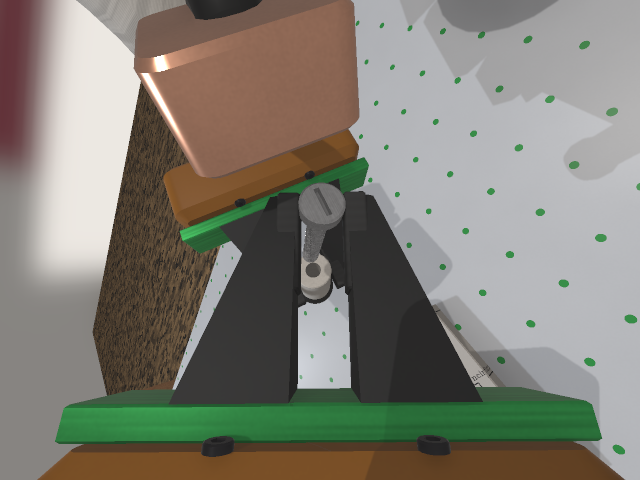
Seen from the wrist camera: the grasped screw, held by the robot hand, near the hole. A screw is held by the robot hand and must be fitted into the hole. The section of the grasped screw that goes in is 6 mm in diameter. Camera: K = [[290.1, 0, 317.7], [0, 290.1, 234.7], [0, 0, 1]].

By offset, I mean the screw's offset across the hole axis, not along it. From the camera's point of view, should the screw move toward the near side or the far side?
Toward the near side.
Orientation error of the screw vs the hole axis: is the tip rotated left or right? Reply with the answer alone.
left
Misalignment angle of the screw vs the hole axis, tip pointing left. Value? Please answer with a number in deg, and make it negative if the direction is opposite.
6.6
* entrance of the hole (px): [313, 270]
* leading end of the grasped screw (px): [310, 255]
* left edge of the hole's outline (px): [305, 271]
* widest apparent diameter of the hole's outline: 15 px
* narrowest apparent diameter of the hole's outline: 15 px
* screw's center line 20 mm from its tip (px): [315, 233]
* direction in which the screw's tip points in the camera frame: [-0.10, 0.38, 0.92]
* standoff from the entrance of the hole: 1.61 cm
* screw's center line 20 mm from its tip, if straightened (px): [307, 233]
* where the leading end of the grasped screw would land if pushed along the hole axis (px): [312, 267]
